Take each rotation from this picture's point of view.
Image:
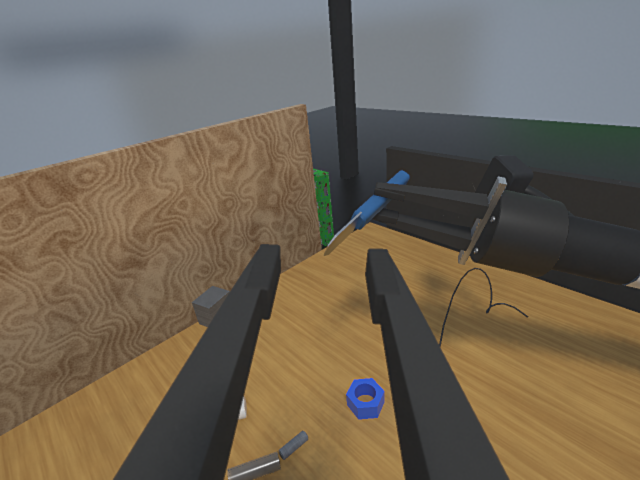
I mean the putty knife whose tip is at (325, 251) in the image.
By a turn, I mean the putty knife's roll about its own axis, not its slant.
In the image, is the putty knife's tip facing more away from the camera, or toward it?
Toward
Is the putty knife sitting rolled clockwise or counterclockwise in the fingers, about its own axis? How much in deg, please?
12° clockwise
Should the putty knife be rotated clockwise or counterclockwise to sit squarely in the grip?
Counterclockwise
